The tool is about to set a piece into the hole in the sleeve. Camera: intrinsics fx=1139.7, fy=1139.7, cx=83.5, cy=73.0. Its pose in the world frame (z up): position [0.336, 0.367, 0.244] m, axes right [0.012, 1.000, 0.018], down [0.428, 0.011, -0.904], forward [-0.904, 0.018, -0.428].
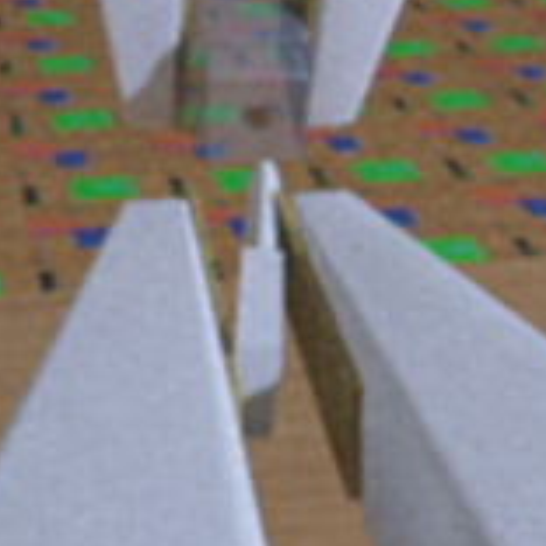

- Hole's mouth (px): (255, 120)
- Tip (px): (263, 177)
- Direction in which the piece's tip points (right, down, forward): [0.17, -0.26, 0.95]
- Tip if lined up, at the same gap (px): (268, 171)
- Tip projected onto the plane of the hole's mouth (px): (250, 125)
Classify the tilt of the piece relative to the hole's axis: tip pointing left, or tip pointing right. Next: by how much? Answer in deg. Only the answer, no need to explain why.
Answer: 5 degrees right
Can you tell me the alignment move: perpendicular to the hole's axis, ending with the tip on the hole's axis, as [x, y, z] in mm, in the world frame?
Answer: [0.1, 0.6, 0.7]
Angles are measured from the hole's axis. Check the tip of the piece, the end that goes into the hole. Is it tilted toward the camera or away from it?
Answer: Away from it
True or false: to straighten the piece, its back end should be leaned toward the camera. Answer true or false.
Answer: false
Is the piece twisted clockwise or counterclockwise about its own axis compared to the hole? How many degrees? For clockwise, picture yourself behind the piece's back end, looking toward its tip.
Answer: Can't tell exactly from this view: somewhere between 19 degrees clockwise and 16 degrees counterclockwise. I'd look again from closer, or from another side.
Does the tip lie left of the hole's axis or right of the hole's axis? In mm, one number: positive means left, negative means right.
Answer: 0.7
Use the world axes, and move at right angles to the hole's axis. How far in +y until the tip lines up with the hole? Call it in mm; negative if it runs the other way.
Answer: 0.6
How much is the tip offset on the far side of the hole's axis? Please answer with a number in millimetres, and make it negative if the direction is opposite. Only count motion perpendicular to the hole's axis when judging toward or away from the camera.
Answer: 0.5
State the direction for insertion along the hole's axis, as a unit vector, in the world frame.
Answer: [-1.00, 0.01, 0.07]
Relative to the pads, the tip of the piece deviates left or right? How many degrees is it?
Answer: 9 degrees right
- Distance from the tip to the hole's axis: 0.9 mm
